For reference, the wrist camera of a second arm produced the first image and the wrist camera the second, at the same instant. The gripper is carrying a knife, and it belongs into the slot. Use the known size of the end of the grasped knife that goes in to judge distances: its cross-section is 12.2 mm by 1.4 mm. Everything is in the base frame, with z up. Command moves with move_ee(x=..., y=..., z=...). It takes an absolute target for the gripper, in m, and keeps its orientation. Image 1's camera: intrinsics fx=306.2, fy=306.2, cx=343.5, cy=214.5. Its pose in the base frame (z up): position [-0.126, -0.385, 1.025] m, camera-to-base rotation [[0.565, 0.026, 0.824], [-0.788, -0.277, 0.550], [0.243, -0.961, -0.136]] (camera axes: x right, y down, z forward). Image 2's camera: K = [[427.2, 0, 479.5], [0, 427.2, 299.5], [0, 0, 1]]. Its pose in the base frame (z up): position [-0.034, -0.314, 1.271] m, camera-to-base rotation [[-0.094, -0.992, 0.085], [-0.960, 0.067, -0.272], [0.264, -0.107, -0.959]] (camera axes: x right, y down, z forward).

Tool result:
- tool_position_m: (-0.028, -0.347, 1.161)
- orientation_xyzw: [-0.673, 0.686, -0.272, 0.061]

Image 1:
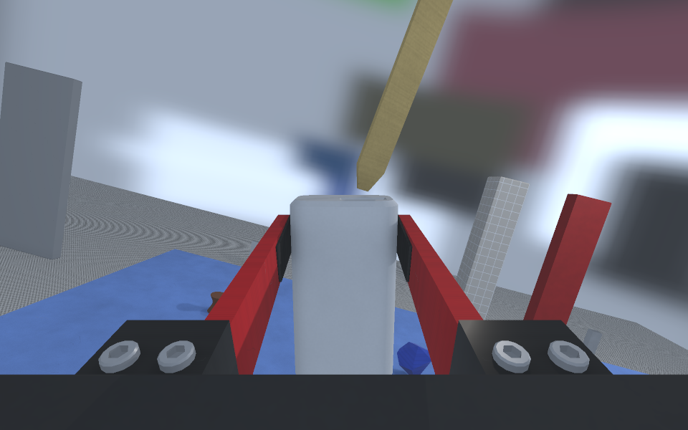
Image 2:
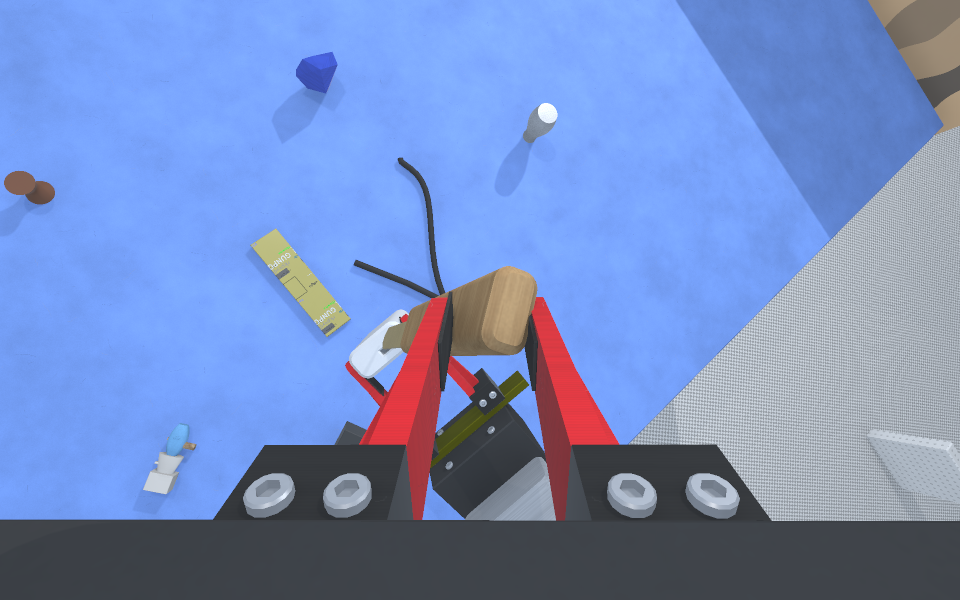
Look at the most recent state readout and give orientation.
[-0.673, 0.686, -0.272, 0.061]
